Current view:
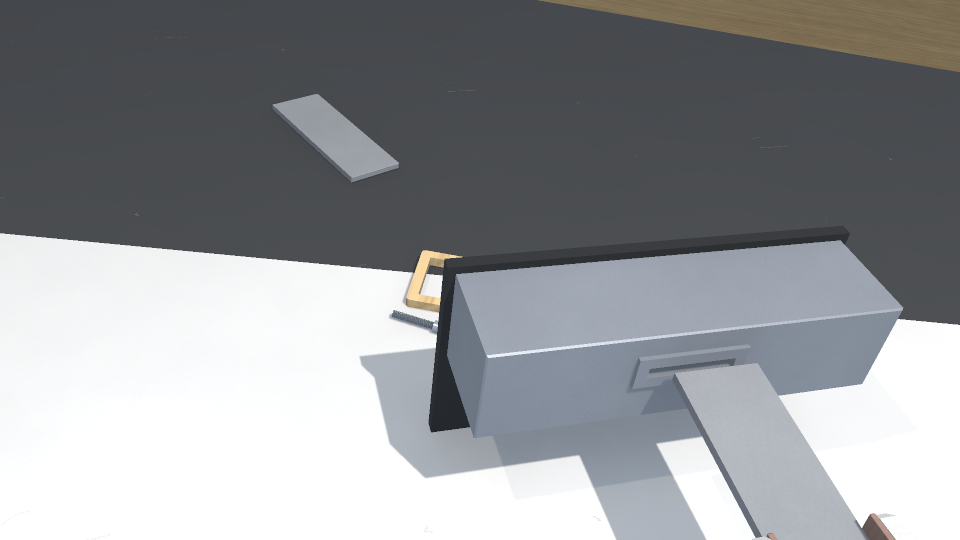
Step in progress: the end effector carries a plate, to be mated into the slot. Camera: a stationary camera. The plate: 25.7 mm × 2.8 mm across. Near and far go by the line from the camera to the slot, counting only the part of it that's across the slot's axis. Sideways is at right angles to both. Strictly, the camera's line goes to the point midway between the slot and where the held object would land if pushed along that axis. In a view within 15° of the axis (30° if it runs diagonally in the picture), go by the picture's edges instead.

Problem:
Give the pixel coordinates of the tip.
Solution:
[714, 370]
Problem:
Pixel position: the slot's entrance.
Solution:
[691, 368]
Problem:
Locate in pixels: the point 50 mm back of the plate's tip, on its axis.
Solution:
[806, 528]
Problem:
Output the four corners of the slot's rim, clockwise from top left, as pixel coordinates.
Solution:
[649, 369], [736, 358], [732, 367], [646, 378]
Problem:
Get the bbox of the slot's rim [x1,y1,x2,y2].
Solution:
[646, 358, 736, 378]
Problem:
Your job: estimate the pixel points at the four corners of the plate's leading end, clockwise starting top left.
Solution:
[674, 372], [757, 362], [754, 369], [671, 379]
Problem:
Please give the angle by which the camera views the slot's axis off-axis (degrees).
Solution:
54°
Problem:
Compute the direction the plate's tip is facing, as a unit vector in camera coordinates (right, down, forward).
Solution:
[-0.24, -0.67, 0.71]
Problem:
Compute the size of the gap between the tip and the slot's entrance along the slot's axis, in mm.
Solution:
2.3 mm
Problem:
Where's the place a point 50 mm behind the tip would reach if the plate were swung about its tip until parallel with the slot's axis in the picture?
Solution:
[811, 521]
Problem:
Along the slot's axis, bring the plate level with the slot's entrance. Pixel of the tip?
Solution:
[711, 364]
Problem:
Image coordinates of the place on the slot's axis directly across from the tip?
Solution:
[695, 374]
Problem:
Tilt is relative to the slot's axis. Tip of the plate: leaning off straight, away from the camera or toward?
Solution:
Toward
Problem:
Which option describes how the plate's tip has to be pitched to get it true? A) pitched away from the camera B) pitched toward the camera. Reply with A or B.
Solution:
A
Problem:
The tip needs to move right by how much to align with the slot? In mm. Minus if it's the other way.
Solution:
-5.0
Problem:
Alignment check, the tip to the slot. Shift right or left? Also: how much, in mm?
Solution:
Left, 5.0 mm
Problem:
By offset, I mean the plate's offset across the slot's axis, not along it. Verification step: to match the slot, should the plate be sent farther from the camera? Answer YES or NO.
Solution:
NO
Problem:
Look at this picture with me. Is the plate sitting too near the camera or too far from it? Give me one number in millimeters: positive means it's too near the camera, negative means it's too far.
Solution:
-3.2 mm
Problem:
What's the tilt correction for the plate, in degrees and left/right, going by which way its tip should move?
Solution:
2° left
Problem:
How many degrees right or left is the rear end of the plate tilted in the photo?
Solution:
2° left.
